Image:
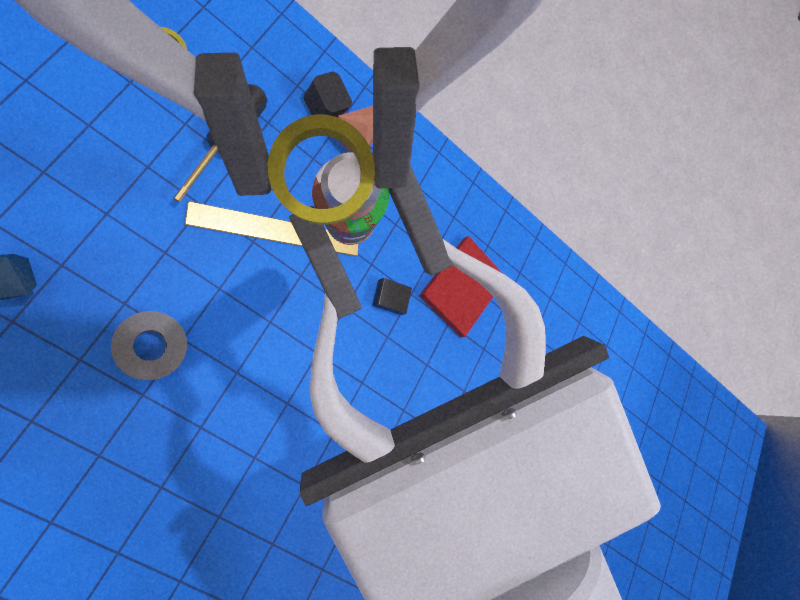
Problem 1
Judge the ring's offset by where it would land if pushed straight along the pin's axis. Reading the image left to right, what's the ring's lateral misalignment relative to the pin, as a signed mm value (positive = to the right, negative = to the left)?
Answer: -8 mm
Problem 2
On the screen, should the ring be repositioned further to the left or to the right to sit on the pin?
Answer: It should be repositioned further to the right.
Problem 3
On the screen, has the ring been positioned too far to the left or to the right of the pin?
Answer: It has been positioned too far to the left.
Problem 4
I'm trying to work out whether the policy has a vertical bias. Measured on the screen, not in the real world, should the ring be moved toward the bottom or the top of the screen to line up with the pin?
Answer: Bottom
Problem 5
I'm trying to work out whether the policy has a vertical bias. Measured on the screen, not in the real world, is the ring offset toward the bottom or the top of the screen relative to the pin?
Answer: Top
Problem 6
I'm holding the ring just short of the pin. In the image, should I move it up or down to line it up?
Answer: down
